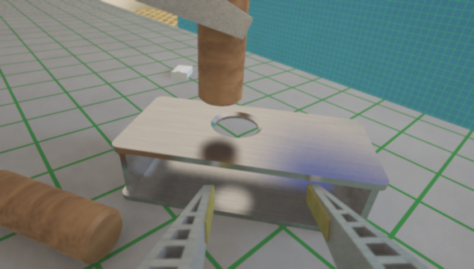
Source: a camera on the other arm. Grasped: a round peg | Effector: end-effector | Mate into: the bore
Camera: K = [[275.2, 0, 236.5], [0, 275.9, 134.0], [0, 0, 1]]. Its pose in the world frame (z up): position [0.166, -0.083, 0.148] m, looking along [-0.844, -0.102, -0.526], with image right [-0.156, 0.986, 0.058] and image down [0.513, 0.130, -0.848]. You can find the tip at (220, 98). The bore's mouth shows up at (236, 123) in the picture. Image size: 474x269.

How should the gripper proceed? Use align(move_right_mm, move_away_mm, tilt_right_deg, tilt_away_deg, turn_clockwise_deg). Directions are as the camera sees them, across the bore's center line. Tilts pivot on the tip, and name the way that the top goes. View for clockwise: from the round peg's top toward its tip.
align(8.8, 1.8, 0, -1, 0)

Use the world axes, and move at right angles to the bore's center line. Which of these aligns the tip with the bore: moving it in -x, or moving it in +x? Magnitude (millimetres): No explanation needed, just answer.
-x, 3.1 mm

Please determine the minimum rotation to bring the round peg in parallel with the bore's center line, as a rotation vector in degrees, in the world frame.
[0, 1, 0]

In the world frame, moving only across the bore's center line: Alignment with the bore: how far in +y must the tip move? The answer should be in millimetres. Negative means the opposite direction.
8.4

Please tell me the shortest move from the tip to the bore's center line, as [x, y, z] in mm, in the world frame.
[-3.1, 8.4, 0.0]

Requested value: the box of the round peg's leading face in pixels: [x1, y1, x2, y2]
[202, 91, 238, 106]

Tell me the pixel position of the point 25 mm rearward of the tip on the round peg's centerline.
(221, 45)

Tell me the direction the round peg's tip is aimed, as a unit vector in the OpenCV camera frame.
[-0.06, 0.86, 0.51]

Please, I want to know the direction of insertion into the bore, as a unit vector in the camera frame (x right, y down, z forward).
[-0.06, 0.85, 0.53]

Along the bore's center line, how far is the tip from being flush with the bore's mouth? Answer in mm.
14.3 mm

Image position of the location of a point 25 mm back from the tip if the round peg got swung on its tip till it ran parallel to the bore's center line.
(221, 45)

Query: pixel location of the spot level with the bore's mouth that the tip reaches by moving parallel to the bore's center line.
(219, 124)

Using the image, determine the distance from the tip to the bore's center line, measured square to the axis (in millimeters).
9.0 mm
